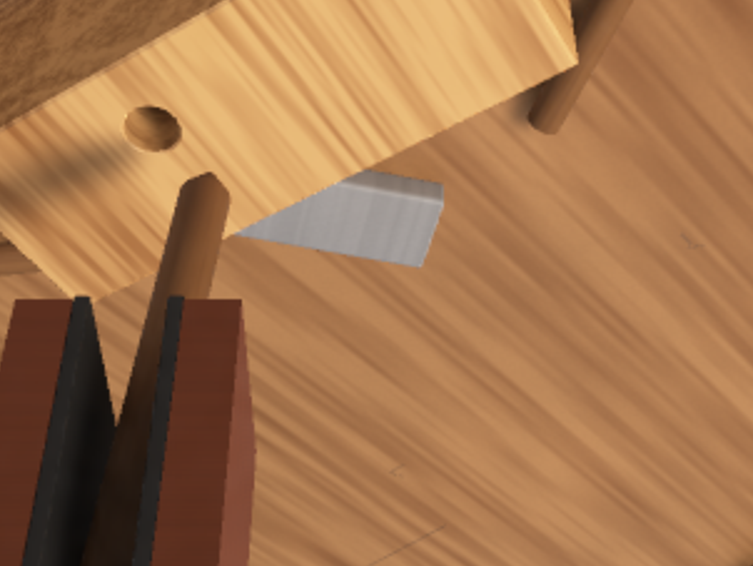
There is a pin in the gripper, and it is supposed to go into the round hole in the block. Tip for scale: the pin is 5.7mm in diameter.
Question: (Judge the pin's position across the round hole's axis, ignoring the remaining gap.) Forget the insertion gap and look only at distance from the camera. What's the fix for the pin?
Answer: Move it away from the camera.
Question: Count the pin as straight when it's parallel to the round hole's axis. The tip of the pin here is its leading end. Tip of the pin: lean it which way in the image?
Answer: Left
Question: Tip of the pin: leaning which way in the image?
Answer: Right
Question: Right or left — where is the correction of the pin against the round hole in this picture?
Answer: Left
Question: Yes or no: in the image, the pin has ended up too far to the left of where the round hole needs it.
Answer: No
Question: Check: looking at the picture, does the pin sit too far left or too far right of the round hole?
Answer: Too far right
